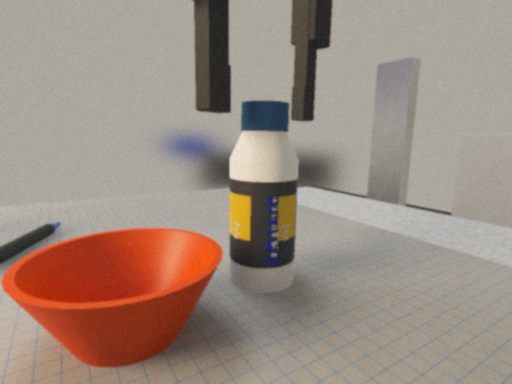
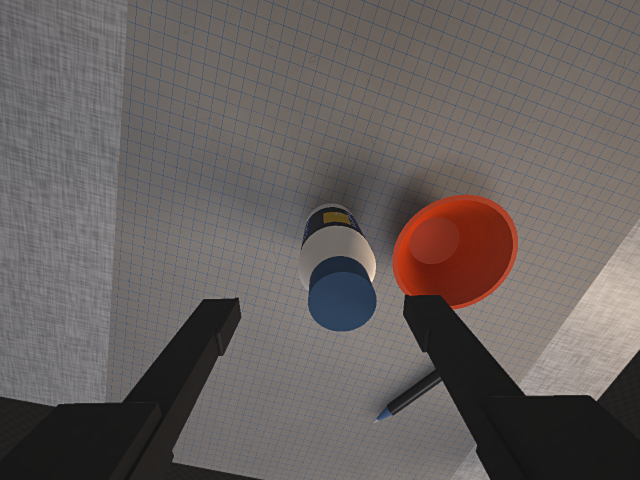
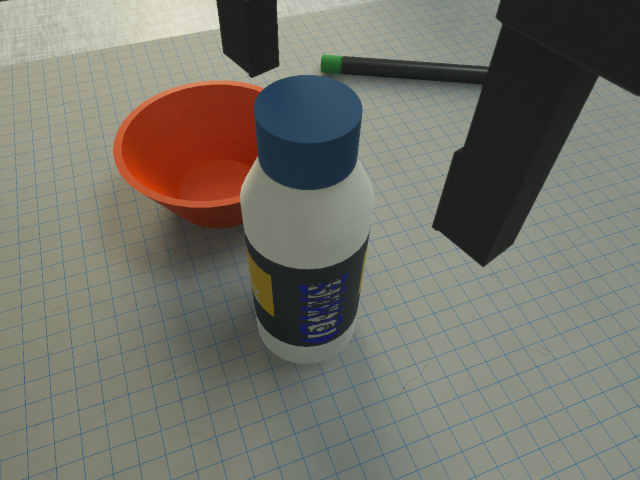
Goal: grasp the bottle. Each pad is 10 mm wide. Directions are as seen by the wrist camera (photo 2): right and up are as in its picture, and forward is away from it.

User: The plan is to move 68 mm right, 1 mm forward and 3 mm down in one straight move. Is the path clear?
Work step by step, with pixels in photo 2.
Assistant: Path of the gripper's tip: [321, 305] to [474, 312]
Height above the table: 101 mm to 101 mm
After 31 mm, a finger hits the bottle at [309, 310].
Answer: No
